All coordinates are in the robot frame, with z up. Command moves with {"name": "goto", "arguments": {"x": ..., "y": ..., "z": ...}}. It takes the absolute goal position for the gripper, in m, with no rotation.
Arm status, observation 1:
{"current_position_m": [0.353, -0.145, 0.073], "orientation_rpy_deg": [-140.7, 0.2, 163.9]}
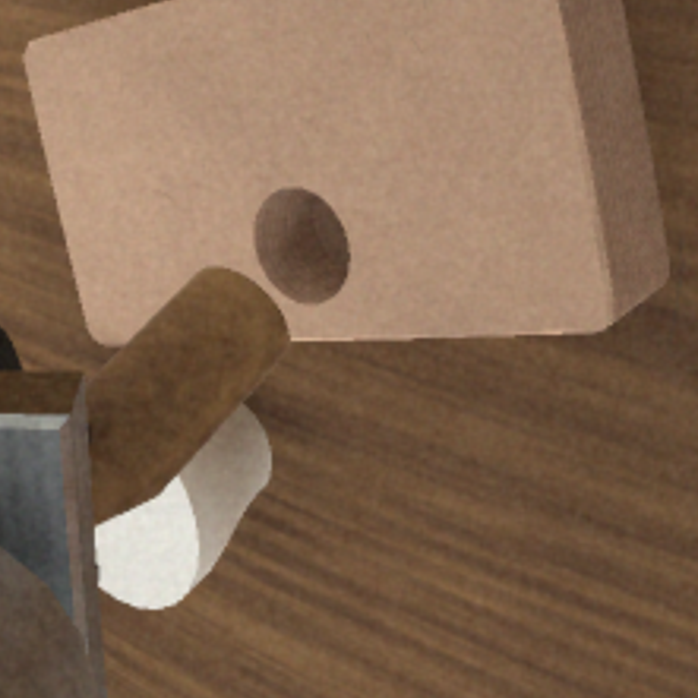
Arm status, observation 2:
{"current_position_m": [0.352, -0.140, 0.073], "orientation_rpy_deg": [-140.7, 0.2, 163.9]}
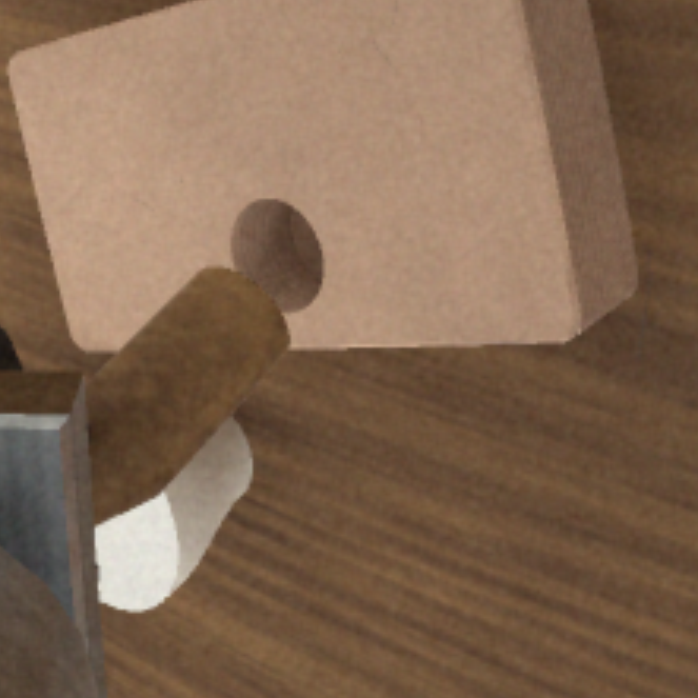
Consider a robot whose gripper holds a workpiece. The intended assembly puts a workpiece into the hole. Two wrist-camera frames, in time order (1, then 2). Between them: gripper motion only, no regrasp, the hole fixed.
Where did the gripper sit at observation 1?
[0.353, -0.145, 0.073]

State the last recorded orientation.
[-140.7, 0.2, 163.9]
